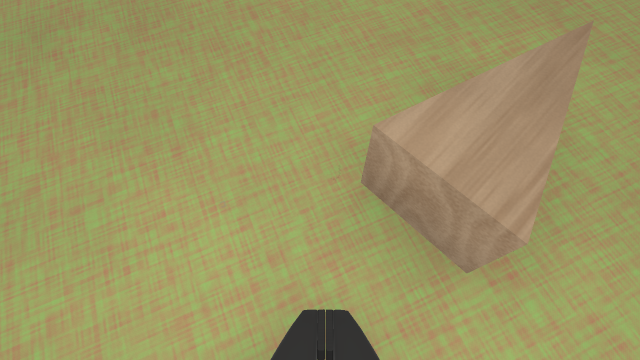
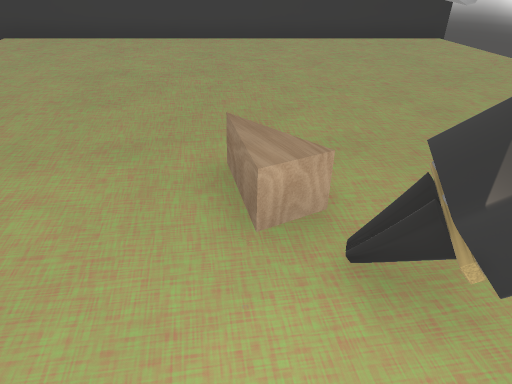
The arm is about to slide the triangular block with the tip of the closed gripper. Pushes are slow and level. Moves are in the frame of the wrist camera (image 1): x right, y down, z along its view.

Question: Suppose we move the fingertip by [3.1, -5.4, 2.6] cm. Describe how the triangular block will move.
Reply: It slides, and turns clockwise by about 15° (seen from above).

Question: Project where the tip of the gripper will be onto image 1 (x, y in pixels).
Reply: [398, 159]

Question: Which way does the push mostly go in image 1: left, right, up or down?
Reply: up

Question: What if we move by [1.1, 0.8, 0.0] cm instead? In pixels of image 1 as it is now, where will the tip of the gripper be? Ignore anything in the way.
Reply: [358, 338]

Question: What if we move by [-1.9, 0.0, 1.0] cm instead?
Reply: [274, 302]

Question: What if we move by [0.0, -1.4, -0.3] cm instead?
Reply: [325, 275]

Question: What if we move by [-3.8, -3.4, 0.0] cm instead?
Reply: [214, 215]
